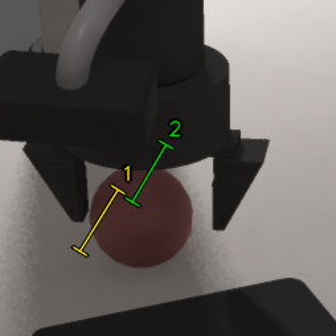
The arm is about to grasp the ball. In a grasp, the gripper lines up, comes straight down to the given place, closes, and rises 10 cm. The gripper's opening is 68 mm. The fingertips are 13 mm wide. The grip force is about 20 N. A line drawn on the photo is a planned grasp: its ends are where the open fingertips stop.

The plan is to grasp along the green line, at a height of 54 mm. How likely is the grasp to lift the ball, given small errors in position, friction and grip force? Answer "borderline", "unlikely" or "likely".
unlikely
